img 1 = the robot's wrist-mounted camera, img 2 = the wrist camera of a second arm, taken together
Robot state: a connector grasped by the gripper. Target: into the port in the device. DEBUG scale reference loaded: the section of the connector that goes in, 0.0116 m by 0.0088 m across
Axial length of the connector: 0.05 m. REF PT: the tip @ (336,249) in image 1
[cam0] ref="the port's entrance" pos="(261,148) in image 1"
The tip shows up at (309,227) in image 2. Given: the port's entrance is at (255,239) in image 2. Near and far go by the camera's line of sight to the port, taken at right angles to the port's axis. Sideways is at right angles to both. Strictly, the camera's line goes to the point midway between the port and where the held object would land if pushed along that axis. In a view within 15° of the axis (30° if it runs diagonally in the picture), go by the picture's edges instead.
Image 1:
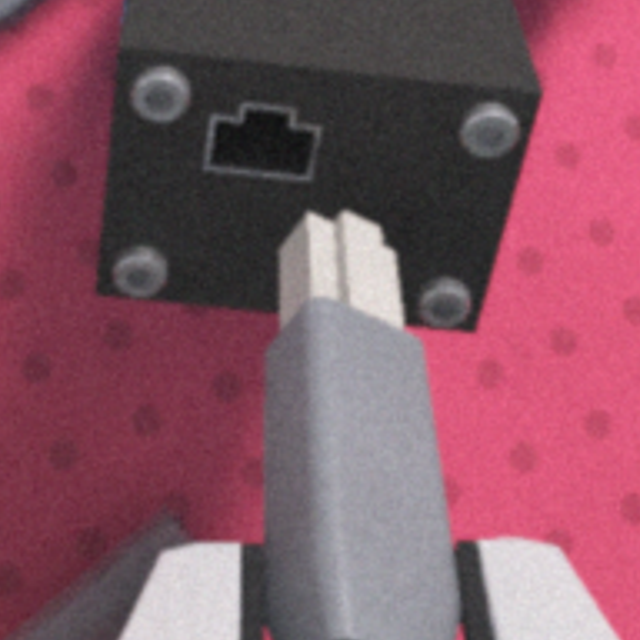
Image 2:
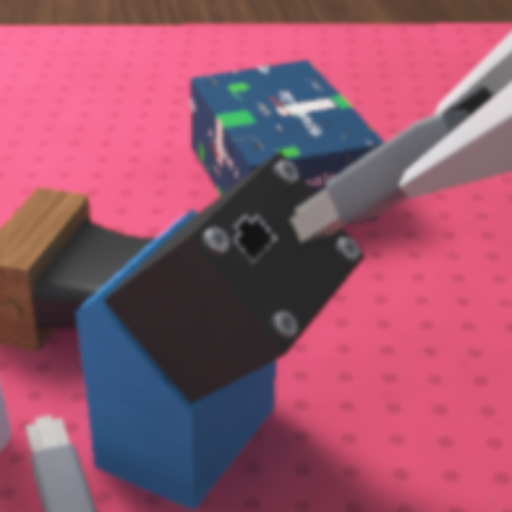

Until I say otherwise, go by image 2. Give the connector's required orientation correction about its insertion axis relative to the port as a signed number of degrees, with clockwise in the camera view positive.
-22.5°
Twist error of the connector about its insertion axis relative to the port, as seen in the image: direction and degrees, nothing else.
clockwise 22.5°
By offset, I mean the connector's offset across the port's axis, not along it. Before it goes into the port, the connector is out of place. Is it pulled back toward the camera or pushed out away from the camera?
Pushed out
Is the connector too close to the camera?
No.
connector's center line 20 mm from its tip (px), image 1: (346,385)
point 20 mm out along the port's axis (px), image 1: (261,266)
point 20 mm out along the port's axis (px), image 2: (306,204)
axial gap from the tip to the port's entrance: 8.5 mm
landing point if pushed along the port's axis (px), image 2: (288,241)
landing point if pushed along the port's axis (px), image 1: (332,200)
